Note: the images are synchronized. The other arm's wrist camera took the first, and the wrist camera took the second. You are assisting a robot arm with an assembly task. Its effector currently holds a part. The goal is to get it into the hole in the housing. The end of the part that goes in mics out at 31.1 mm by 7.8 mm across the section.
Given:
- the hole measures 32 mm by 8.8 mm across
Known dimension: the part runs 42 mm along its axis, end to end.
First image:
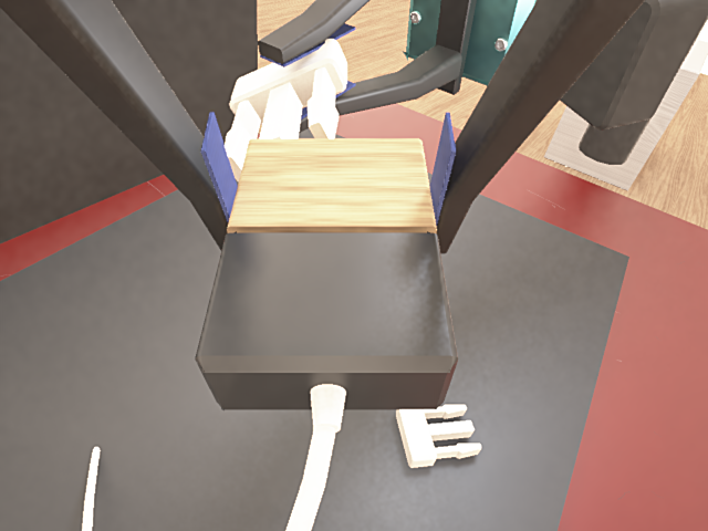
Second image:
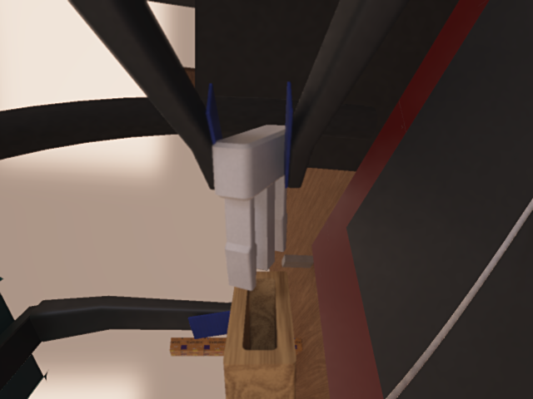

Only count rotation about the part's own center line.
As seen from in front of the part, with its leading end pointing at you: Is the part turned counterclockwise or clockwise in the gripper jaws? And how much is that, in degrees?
counterclockwise, 23°
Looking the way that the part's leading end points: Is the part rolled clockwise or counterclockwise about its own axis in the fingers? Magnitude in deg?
clockwise, 23°
